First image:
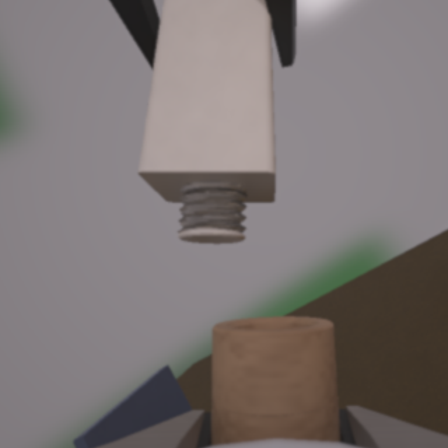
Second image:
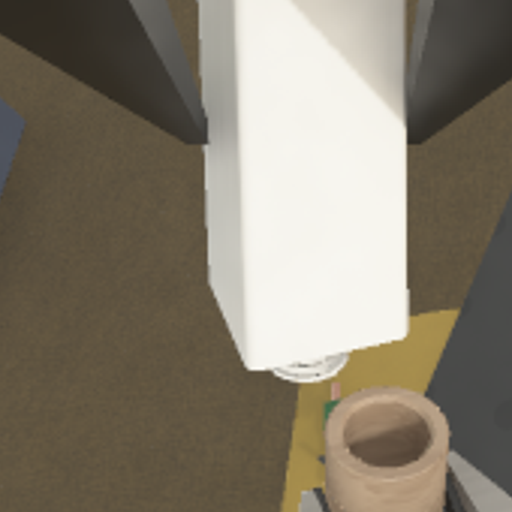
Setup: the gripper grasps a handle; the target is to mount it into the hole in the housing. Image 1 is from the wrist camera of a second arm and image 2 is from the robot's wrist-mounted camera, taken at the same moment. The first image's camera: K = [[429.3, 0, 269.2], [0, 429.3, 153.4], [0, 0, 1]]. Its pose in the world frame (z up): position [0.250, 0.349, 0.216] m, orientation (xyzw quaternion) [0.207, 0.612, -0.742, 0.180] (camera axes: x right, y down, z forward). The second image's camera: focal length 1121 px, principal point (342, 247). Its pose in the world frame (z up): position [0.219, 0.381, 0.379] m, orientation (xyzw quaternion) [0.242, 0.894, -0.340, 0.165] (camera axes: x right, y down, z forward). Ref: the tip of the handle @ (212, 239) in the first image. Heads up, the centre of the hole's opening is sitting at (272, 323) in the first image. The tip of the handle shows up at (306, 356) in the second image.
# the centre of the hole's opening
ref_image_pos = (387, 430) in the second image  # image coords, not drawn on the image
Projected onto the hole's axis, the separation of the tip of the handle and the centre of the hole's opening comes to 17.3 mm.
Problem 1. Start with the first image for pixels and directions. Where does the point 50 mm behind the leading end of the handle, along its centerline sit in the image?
(221, 50)

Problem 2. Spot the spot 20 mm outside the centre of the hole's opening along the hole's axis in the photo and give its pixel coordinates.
(270, 223)

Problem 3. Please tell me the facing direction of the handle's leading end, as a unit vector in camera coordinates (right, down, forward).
[0.00, 0.94, -0.33]

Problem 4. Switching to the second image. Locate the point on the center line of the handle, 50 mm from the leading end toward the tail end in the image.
(300, 115)

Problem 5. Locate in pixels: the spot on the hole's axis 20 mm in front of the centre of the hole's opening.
(389, 356)

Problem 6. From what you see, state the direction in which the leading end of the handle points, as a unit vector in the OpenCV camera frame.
[0.00, 0.82, 0.57]

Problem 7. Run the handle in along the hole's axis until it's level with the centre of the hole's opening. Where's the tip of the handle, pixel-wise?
(308, 419)

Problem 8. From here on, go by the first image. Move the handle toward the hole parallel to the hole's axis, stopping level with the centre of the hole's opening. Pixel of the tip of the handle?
(211, 320)

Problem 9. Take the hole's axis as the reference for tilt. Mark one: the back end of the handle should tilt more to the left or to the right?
left

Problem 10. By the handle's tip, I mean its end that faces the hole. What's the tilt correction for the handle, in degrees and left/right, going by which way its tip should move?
2° right

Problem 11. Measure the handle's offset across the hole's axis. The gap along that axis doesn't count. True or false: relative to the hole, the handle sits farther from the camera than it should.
True

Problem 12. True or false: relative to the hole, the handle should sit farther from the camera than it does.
False

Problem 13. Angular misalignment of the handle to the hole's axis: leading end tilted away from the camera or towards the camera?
Towards

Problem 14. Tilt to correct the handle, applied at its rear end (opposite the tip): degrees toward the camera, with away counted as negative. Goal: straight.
4°

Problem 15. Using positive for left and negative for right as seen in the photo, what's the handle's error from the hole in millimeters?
+12.9 mm

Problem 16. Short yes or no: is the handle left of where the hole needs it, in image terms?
Yes
